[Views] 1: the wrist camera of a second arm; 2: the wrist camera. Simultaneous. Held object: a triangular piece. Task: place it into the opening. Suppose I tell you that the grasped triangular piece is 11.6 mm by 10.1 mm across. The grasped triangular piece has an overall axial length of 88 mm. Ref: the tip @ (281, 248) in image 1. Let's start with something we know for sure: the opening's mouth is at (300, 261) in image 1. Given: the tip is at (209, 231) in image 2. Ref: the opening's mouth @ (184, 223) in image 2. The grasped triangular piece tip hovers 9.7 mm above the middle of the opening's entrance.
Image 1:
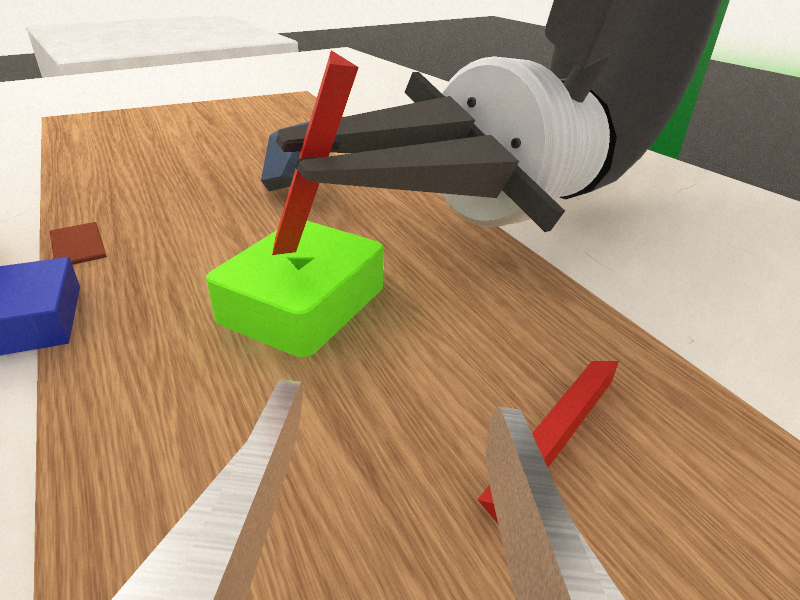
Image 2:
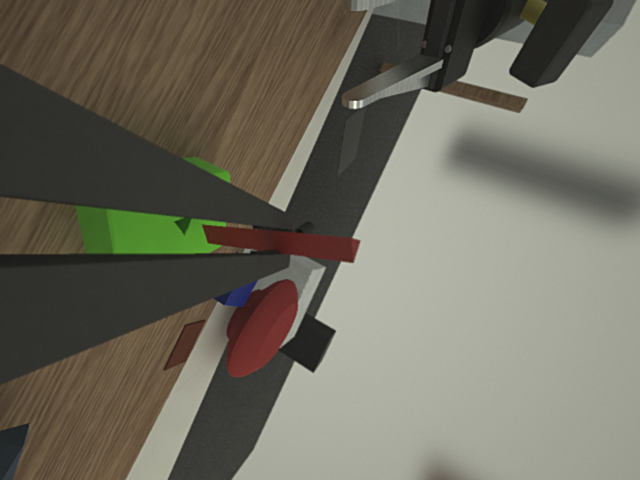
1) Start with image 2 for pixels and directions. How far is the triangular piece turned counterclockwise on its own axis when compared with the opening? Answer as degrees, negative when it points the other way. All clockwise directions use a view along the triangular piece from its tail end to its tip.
-26
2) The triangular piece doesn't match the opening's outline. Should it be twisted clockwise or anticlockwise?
anticlockwise
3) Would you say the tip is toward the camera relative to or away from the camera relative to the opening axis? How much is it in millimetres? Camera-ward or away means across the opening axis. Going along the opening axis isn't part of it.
Away, 8 mm
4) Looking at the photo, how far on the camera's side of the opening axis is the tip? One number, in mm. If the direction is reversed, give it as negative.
-8
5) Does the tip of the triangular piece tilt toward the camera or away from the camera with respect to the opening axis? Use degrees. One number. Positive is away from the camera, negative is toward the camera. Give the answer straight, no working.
16
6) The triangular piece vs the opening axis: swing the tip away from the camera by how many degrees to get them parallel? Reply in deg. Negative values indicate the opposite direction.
-16
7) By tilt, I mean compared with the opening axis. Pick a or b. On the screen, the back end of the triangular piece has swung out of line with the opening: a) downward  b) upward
b
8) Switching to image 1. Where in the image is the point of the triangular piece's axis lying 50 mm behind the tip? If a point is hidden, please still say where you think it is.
(310, 153)
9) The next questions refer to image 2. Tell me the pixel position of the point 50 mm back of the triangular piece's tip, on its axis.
(281, 239)
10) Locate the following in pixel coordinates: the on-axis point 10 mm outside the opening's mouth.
(198, 231)
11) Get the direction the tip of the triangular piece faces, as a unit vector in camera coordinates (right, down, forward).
[-0.88, -0.09, 0.46]
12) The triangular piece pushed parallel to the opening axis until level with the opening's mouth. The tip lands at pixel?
(196, 224)
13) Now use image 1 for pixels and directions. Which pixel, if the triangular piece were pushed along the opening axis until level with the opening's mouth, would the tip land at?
(283, 267)
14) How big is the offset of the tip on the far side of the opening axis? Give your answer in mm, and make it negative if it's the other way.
-4
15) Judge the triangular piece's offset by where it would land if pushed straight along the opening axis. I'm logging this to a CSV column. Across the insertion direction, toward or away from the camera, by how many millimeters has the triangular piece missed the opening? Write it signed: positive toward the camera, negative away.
4
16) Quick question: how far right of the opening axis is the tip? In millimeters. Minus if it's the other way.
-8
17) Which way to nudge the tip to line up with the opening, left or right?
Right
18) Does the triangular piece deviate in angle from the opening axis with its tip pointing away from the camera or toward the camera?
Away
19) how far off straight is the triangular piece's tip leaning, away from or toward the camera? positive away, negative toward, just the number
+13°
